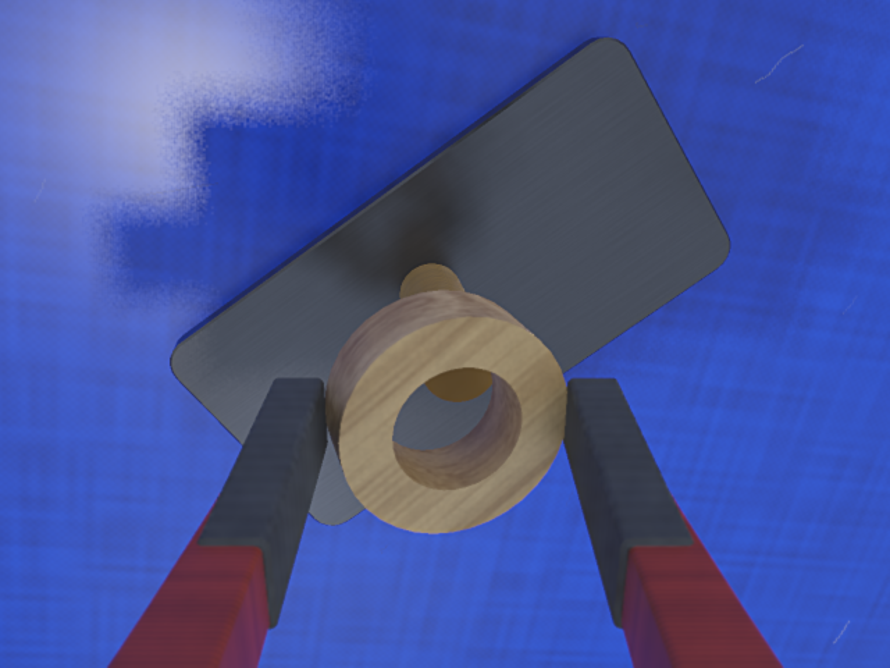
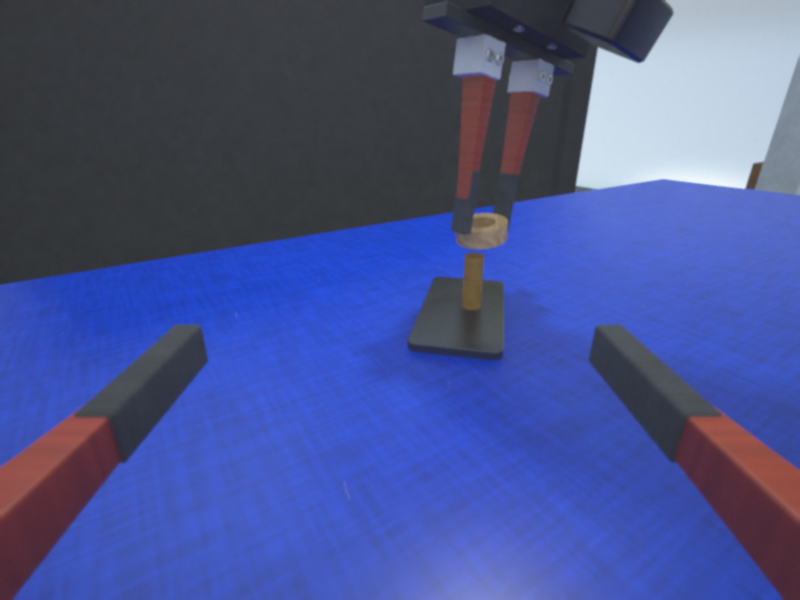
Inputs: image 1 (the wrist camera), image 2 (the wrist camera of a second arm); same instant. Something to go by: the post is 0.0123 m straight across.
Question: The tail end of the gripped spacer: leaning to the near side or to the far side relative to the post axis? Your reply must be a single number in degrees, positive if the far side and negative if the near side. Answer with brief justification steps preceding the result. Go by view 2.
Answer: If it were straight, the gripped spacer would be seen about 74° from end-on
It's seen about 66° from end-on
Its tail end leans 74 - 66 = 8° to the near side, so its leading end points to the far side
So: -8
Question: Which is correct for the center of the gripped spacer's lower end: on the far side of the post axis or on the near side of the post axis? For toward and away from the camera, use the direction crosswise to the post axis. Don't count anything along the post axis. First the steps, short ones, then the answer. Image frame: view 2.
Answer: View 2: leading end at (481, 238), post at (474, 255)
View 1: leading end at (434, 394), post at (460, 366)
Let g be the gap along the axis, d the offset away from view 2's camera, and s the offset to the right in view 2
s ≈ 3.6 mm
In view 2 it looks 10.5 mm out along the axis: 0.95 g + 0.31 d = 10.5
In view 1 it looks -4.9 mm across the axis (right is positive): -0.96 d - 0.28 s = -4.9
Solving: g = 9.7 mm, d = 4.1 mm
So: far side
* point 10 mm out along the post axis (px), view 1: (471, 395)
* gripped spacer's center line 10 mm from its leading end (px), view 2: (481, 223)
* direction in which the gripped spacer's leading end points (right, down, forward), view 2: [0.13, 0.85, 0.51]
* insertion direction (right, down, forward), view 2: [0.01, 0.91, 0.41]
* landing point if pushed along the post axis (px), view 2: (480, 253)
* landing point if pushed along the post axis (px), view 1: (425, 366)
